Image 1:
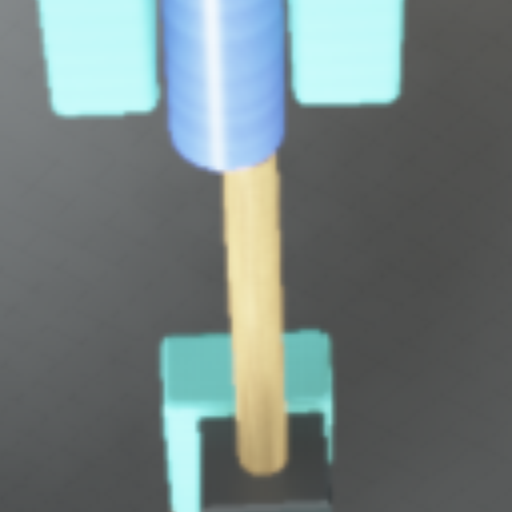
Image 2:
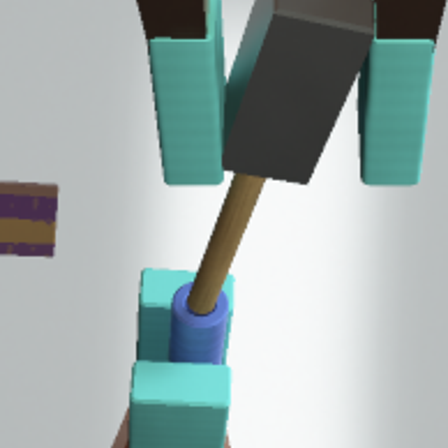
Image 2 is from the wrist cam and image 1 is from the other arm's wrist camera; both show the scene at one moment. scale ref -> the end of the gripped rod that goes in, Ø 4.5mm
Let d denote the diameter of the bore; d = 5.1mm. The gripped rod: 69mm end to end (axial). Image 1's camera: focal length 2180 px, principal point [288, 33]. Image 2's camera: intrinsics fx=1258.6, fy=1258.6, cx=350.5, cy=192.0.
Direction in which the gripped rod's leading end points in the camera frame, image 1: [-0.02, -0.78, -0.63]
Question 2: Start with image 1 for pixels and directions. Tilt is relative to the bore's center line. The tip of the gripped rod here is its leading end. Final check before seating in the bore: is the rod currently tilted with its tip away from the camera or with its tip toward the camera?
It is tilted with its tip 9° away from the camera.
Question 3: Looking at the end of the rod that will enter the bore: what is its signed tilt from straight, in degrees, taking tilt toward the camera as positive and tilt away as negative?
-9°
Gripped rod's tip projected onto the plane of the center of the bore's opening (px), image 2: [199, 311]
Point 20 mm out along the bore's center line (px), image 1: [233, 272]
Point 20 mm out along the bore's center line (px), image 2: [208, 227]
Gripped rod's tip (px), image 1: [248, 148]
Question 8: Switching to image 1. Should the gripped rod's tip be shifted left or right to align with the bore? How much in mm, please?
Left, 2 mm
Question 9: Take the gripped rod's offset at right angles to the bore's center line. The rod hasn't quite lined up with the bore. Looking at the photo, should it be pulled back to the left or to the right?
It should be pulled back to the left.
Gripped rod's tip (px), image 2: [200, 301]
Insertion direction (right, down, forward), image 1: [-0.01, -0.67, -0.74]
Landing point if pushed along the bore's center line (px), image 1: [248, 128]
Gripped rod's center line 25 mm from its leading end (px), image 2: [237, 207]
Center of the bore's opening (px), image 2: [200, 302]
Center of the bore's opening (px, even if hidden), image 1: [227, 129]
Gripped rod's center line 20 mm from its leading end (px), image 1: [256, 315]
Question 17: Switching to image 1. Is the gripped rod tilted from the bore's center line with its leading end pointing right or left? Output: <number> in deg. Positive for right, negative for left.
-1
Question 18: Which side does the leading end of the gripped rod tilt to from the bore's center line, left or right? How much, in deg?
Left, 1°
